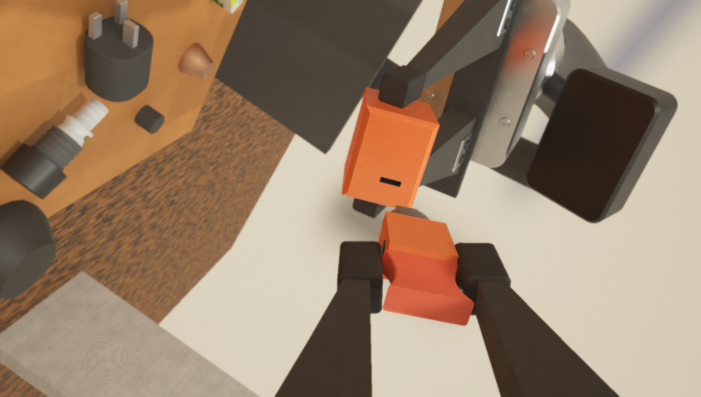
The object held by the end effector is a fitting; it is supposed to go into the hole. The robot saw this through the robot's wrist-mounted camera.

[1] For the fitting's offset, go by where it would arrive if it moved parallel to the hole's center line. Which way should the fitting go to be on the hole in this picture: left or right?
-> left
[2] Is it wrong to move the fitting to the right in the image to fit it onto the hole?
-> Yes
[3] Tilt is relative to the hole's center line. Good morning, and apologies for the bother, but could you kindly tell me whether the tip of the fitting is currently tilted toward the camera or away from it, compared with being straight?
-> Away
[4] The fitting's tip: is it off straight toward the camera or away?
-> Away, by 2°.
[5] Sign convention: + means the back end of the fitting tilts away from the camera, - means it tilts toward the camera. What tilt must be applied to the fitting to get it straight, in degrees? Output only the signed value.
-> +2
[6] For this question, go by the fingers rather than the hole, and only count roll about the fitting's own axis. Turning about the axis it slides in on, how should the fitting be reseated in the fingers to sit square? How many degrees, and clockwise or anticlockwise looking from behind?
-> 12 degrees anticlockwise
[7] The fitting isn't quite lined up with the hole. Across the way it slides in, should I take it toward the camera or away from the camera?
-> toward
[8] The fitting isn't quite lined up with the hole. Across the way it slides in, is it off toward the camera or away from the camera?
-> away
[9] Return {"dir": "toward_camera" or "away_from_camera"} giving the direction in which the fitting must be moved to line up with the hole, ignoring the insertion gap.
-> {"dir": "toward_camera"}
